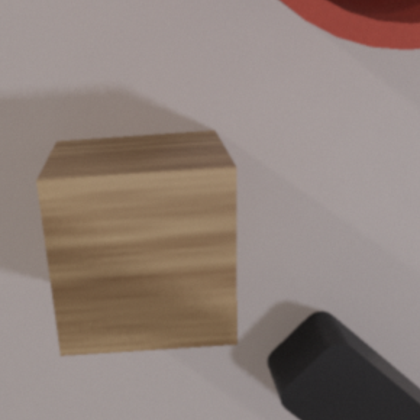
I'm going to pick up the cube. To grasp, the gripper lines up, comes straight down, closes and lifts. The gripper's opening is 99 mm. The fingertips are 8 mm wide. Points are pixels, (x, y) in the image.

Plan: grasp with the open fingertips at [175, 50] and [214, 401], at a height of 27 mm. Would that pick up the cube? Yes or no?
Yes
